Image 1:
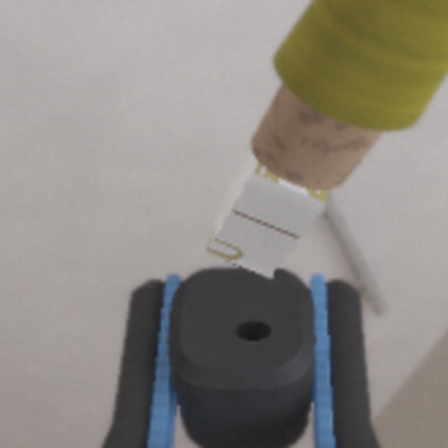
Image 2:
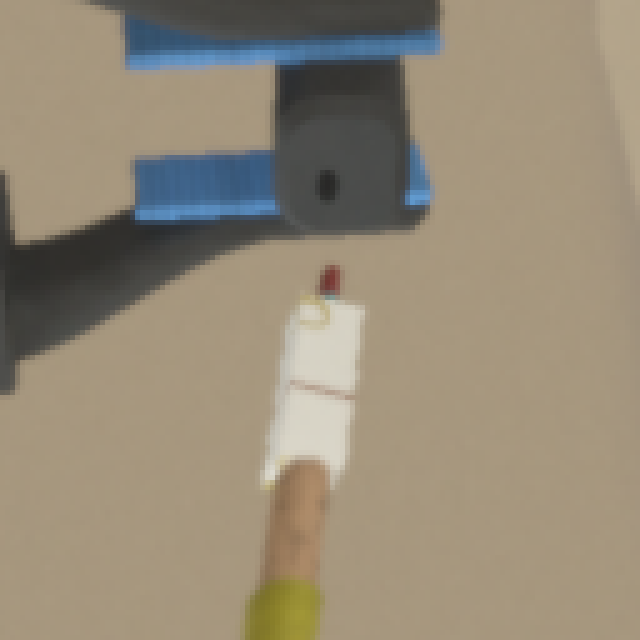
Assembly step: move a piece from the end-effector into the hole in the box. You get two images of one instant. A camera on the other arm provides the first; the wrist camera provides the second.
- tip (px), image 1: (234, 256)
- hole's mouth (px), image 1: (253, 330)
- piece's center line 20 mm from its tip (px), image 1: (293, 166)
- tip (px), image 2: (330, 275)
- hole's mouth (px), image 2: (328, 185)
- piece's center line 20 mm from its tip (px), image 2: (303, 466)
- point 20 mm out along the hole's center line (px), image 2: (331, 311)
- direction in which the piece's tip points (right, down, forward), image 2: [0.12, -0.79, 0.61]
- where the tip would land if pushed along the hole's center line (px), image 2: (327, 173)
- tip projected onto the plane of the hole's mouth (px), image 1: (239, 331)
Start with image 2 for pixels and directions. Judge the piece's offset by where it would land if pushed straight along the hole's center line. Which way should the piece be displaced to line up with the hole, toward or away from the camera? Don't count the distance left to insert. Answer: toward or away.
away
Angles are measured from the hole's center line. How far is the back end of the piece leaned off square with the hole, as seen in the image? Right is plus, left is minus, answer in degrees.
-8°
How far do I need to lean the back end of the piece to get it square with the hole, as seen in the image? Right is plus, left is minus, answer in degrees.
8°
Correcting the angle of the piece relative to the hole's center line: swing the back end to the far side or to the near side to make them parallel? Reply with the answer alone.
near side
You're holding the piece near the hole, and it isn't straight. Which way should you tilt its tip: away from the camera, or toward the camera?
away
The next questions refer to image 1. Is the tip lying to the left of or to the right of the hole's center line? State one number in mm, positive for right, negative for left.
-2
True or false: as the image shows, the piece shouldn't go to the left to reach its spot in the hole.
True
